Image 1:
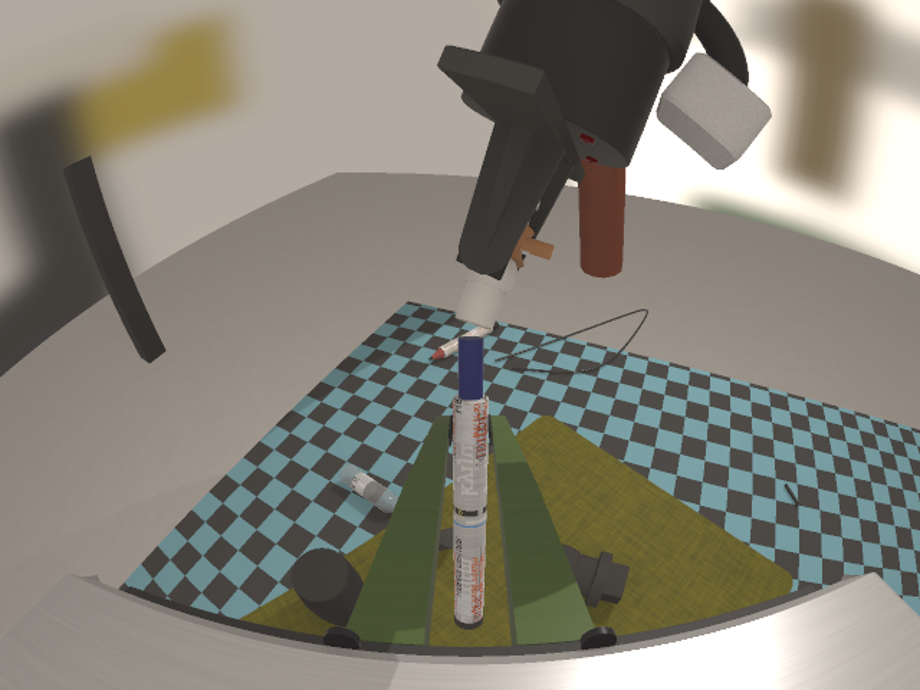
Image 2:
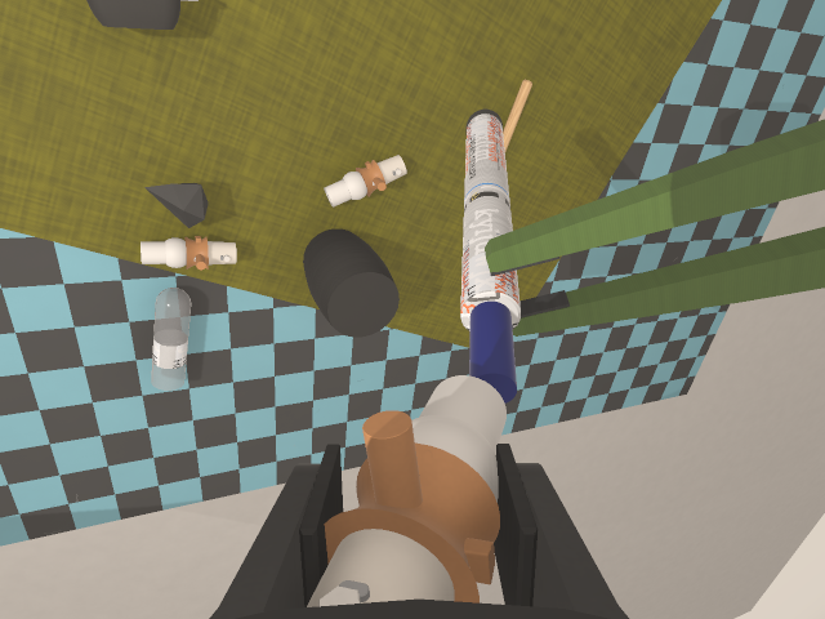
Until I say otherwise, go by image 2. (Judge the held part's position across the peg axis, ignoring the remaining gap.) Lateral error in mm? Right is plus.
-4.4 mm

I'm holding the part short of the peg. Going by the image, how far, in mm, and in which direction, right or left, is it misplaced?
4.4 mm, left

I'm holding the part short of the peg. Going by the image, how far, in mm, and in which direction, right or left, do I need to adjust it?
4.4 mm, right

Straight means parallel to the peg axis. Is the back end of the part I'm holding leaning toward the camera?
Yes.

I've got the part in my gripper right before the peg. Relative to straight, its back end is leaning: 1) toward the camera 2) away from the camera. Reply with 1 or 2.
1

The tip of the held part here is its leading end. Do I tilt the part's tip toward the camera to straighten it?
Yes.

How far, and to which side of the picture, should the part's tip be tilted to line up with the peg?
12.8° to the left

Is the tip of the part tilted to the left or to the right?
The tip is tilted to the right.
